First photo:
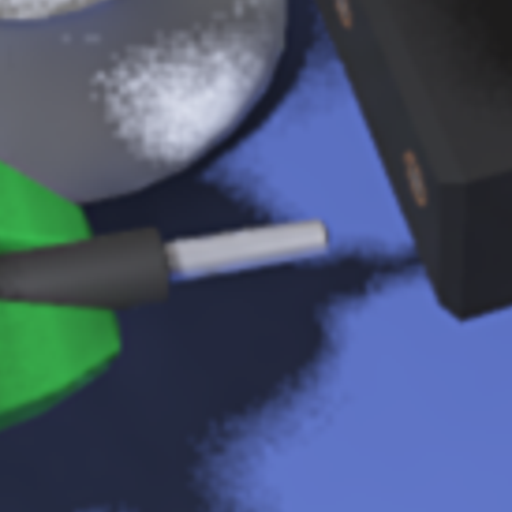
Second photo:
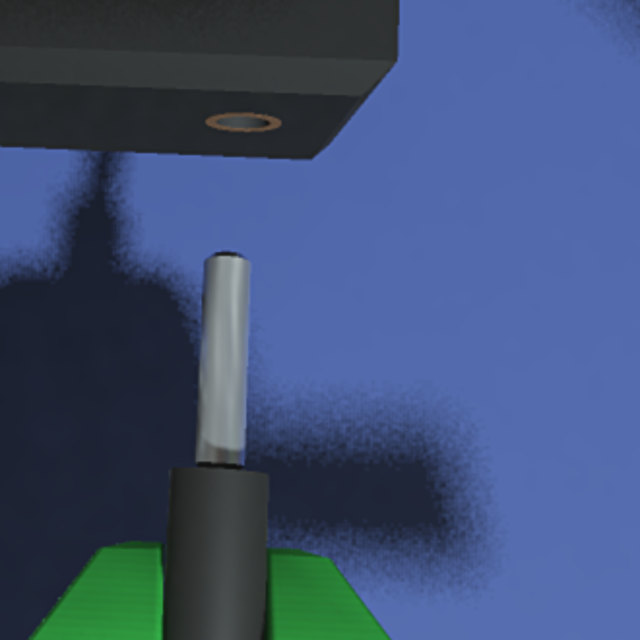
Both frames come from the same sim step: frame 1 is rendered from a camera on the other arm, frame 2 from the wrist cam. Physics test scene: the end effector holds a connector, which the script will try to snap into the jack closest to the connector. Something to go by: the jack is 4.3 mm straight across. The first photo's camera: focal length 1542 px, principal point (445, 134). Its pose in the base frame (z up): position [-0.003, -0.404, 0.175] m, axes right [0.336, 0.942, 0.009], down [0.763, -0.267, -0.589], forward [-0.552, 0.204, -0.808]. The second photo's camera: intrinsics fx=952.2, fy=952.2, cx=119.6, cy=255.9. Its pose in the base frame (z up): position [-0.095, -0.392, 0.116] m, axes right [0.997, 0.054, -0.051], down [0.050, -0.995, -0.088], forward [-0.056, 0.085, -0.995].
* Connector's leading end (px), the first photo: (325, 235)
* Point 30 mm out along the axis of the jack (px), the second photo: (226, 507)
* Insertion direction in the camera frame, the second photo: [0.05, -0.99, 0.09]
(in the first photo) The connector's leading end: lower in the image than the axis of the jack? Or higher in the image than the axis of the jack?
Lower
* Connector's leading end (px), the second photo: (227, 256)
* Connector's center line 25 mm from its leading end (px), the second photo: (215, 563)
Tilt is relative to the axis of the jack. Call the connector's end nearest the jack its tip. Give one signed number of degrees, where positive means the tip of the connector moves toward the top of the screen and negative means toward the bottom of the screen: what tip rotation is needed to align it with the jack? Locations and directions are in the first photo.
6
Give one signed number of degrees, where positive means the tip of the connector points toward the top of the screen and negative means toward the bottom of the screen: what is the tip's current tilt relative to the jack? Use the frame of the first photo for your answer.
-6
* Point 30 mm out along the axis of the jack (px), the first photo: (135, 259)
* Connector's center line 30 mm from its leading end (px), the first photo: (41, 285)
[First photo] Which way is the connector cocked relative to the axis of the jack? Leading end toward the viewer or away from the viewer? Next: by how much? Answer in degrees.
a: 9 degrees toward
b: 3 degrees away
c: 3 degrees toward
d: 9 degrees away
d
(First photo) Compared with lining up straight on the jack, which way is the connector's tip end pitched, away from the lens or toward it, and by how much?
Away from the lens, 9°
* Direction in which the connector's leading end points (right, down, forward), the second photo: [0.07, -0.96, 0.28]
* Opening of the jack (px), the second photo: (243, 122)
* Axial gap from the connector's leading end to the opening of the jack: 10.1 mm
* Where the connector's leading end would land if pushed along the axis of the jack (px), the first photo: (414, 209)
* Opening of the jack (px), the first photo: (415, 178)
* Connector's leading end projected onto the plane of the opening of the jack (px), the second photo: (232, 139)
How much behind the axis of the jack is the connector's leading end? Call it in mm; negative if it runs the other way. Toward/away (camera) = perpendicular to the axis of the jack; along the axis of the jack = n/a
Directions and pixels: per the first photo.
5.7
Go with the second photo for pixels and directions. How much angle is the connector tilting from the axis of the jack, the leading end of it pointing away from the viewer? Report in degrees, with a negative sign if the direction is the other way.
11
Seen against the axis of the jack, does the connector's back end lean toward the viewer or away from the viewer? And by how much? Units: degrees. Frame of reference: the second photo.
Toward, 11 degrees
